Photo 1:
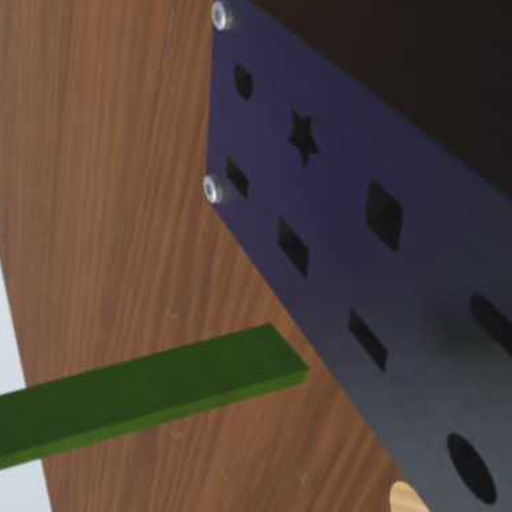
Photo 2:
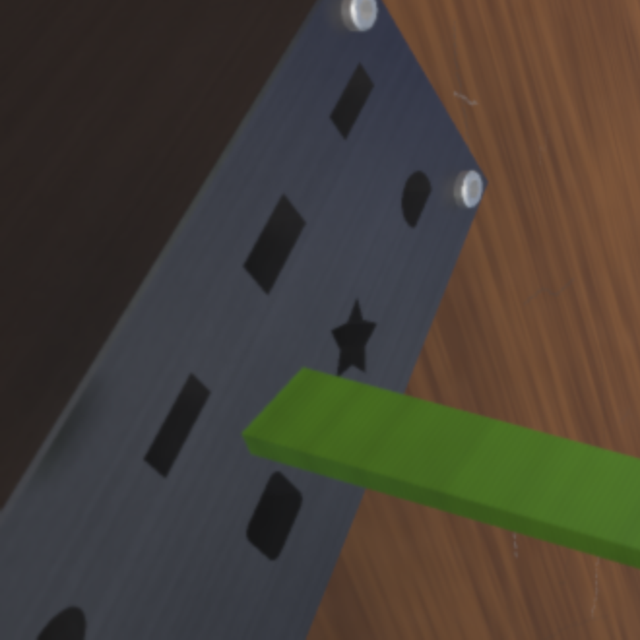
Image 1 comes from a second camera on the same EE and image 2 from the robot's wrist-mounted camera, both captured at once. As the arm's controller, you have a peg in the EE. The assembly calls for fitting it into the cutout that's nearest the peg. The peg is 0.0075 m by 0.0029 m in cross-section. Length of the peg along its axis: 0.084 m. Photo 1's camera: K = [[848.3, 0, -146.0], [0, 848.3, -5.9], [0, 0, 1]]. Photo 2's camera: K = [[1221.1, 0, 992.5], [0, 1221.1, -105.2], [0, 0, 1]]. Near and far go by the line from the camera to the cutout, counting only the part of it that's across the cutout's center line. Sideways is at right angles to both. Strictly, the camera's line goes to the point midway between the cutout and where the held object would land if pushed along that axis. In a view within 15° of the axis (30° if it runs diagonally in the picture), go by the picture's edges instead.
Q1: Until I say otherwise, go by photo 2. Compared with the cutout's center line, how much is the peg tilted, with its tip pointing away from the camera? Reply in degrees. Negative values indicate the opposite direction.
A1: +5
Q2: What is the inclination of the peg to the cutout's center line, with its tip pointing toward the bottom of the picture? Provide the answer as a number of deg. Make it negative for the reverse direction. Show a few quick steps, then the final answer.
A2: Tip at (277, 409)
30 mm back along its center line: (558, 489)
If it were straight, that would be at (588, 397)
The difference has a component of 90.8 px toward the bottom of the picture
At about 12.19 px/mm, that's 90.8 / 12.19 = 7.4 mm
Its rear end leans asin(7.4 / 30) = 14° that way, so its tip points toward the top of the picture
Final answer: -14
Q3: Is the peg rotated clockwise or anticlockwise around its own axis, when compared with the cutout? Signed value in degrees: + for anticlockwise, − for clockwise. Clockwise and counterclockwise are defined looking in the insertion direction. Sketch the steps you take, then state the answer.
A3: Across its tip, its midline runs from (246, 443) to (307, 377)
Matched to the cutout, that would run from (248, 448) to (304, 372)
So it's rolled about 11° clockwise
Final answer: -11
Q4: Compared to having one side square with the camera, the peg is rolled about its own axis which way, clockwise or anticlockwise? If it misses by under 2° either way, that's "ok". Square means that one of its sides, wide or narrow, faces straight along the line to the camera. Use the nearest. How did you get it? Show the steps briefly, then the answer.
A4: Across its tip, its midline runs from (246, 443) to (307, 377)
Square to the camera, that would run from (256, 452) to (298, 368)
So it's rolled about 29° clockwise
Final answer: clockwise
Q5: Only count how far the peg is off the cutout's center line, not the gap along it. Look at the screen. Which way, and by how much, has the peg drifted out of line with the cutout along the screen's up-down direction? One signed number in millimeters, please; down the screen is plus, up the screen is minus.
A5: -1.0 mm
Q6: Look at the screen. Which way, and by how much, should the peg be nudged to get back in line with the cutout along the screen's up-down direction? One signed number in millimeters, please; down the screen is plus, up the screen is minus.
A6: +1.0 mm
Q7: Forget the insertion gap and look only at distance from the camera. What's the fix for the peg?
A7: Move it away from the camera.
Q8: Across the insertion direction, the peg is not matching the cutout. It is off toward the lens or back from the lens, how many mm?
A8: Toward the lens, 1.1 mm.
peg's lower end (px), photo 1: (287, 351)
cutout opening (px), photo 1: (367, 339)
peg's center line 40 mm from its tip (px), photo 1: (15, 427)
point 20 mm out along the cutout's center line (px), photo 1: (216, 351)
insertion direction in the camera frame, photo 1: [1.00, -0.10, -0.02]
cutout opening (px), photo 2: (178, 424)
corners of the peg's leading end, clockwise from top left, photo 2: (302, 367), (311, 387), (250, 454), (241, 433)
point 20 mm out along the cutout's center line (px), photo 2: (380, 416)
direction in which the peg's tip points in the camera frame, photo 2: [-0.96, -0.13, 0.24]
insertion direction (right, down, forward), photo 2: [-1.00, 0.07, 0.07]
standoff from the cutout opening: 10.4 mm
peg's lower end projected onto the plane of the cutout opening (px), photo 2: (172, 413)
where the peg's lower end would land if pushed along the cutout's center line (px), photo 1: (364, 345)
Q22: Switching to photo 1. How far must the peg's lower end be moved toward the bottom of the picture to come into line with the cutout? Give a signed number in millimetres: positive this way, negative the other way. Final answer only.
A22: -0.7
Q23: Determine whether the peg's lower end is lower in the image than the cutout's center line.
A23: yes
